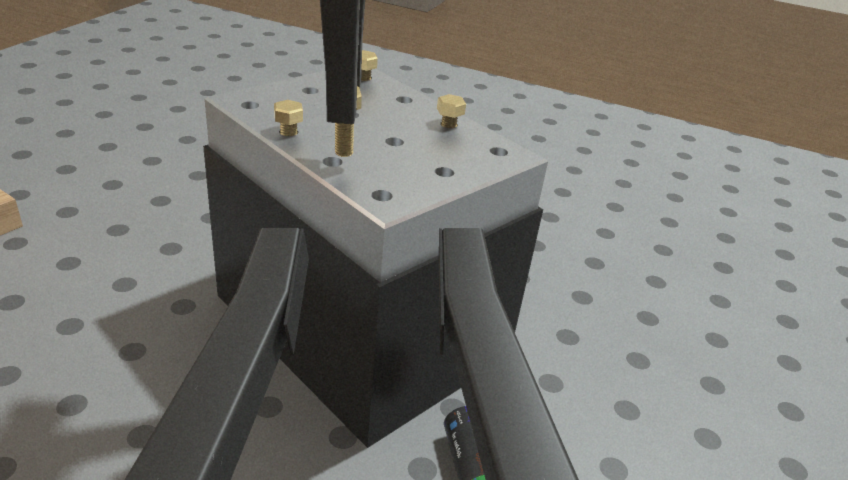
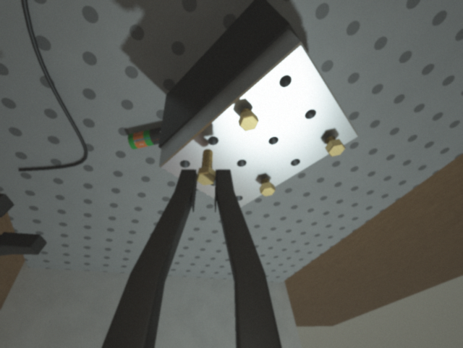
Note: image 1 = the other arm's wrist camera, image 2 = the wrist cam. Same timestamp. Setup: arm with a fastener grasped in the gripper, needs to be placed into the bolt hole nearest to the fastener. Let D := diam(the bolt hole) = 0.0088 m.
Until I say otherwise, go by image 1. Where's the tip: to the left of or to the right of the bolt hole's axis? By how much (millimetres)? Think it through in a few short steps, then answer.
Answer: Tip at [344, 152], bolt hole at [332, 161]
Gap along the axis ≈ 7.6 mm
Pushed straight in, it lands at [343, 168]
Its miss has a component of 11.2 px to the right
Scale that way ≈ 2.33 px/mm
Offset = 11.2 / 2.33 = 4.8 mm
Answer: Right, 4.8 mm

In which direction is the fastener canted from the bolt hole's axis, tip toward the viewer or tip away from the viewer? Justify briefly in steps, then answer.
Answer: Tip at [344, 152]
10 mm back along its center line: [344, 132]
If it were straight, that would be at [344, 131]
The difference has a component of 1.0 px toward the viewer
At about 1.08 px/mm, that's 1.0 / 1.08 = 0.9 mm
Its back end leans asin(0.9 / 10) = 5° that way, so its tip points away from the viewer
Answer: Away

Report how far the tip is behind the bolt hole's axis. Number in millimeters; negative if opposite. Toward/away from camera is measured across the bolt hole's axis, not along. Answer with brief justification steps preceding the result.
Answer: Image 1: tip at [344, 152], bolt hole at [332, 161]
Image 2: tip at [207, 152], bolt hole at [213, 140]
Let g be the gap along the axis, d the offset away from image 1's camera, and s the offset to the right in image 1
s ≈ 4.8 mm
In image 1 it looks 4.1 mm out along the axis: 0.88 g + 0.48 d = 4.1
In image 2 it looks -5.0 mm across the axis (right is positive): 1.0 d + 0.04 s = -5.0
Solving: g = 7.5 mm, d = -5.2 mm
Answer: -5.2
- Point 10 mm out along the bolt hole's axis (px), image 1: [333, 141]
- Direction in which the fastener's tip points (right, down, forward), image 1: [-0.09, 0.75, 0.65]
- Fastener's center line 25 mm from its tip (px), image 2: [206, 175]
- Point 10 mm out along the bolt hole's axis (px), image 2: [214, 148]
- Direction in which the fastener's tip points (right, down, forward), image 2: [0.00, -0.72, 0.70]
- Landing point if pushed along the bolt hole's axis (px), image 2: [207, 146]

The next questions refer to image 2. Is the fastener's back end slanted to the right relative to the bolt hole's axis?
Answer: No

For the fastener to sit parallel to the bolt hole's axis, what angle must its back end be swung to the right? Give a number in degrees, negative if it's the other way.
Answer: 5
